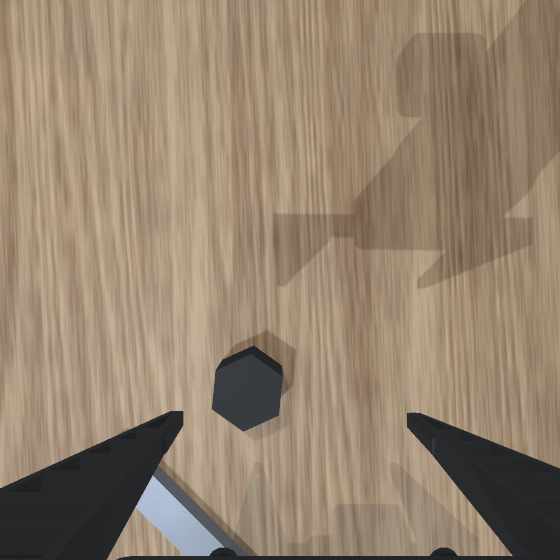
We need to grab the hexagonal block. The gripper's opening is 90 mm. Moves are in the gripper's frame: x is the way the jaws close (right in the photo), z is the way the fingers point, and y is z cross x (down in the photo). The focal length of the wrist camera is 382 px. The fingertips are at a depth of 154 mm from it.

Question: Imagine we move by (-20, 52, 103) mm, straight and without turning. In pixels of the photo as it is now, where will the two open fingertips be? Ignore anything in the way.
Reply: (188, 439) and (323, 440)

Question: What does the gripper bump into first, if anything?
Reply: Nothing

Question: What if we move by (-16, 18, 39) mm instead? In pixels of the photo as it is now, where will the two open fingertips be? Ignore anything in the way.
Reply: (169, 425) and (347, 426)

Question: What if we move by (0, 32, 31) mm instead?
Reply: (197, 460) and (383, 461)
